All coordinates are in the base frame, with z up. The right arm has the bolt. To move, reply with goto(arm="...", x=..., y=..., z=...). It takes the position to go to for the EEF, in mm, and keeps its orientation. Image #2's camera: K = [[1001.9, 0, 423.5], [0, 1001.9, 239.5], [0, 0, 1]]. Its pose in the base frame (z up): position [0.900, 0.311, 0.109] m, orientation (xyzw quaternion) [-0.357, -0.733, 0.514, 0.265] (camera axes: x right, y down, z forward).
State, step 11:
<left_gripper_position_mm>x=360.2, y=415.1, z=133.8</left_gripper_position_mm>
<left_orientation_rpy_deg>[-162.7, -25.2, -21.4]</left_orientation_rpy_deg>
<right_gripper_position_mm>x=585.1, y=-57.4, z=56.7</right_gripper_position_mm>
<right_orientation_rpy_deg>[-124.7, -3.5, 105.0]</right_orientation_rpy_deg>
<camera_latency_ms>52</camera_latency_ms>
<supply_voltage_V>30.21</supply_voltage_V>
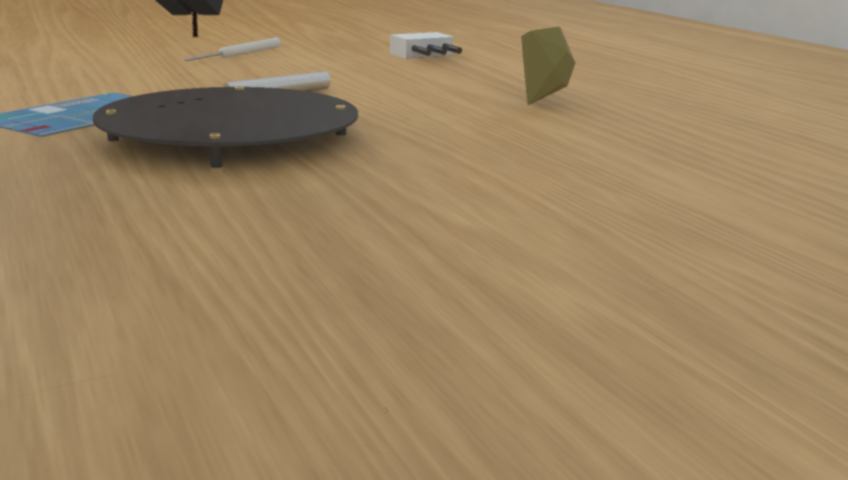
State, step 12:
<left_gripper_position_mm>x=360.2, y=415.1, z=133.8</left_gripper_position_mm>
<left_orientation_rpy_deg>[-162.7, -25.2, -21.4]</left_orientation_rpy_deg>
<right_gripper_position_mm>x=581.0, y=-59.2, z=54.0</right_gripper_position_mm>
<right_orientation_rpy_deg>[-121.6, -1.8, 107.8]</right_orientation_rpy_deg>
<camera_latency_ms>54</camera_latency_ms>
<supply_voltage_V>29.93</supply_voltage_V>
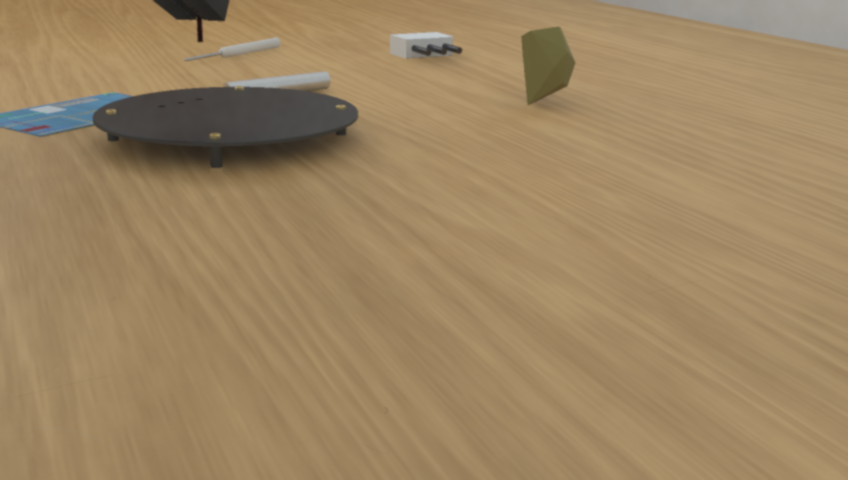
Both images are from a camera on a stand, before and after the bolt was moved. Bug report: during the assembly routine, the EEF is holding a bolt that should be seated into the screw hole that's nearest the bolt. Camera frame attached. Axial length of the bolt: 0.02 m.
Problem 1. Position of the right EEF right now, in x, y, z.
x=581.0, y=-59.2, z=54.0
